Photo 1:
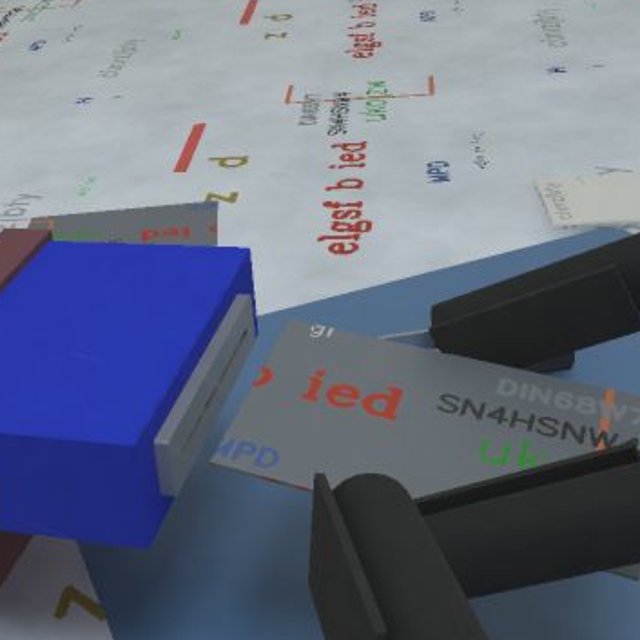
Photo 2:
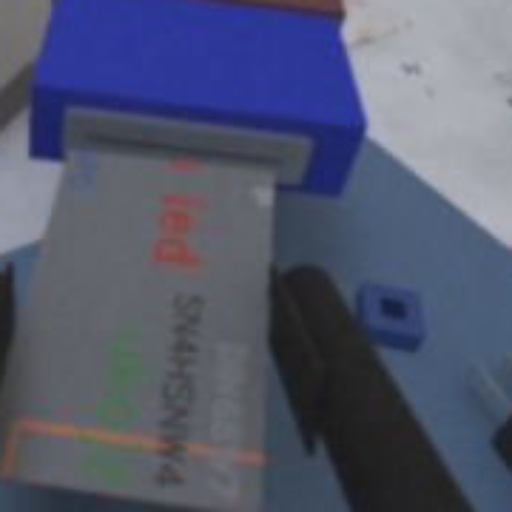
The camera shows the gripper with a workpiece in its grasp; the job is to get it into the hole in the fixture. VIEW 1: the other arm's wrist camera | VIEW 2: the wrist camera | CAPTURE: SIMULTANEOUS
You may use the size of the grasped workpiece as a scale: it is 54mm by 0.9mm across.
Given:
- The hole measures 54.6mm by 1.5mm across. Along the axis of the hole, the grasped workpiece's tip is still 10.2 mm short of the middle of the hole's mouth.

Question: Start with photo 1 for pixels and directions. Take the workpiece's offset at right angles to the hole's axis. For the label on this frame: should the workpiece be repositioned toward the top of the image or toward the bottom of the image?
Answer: Bottom
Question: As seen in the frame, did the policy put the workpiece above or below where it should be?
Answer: Above
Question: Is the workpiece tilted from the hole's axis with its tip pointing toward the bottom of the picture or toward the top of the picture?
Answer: up
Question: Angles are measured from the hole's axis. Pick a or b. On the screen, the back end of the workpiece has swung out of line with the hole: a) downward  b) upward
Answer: a
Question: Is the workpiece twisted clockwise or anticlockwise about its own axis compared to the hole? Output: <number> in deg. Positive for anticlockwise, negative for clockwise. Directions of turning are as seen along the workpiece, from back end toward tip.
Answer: 6
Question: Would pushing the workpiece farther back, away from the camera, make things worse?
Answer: No
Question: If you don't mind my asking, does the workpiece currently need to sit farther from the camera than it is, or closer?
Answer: farther
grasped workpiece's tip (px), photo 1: [252, 386]
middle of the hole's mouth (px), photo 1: [216, 387]
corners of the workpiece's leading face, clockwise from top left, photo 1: [287, 321], [287, 324], [211, 460], [211, 457]
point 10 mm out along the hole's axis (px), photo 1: [257, 390]
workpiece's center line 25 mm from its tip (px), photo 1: [358, 412]
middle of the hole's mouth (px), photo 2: [185, 150]
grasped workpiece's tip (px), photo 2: [170, 160]
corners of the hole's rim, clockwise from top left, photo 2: [89, 135], [280, 160], [279, 164], [89, 140]
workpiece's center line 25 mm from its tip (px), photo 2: [157, 236]
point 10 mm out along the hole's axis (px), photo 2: [185, 173]
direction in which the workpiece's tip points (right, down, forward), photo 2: [0.15, -0.73, 0.66]
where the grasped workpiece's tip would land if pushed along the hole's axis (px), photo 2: [171, 137]
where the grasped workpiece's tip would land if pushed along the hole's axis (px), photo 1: [209, 383]
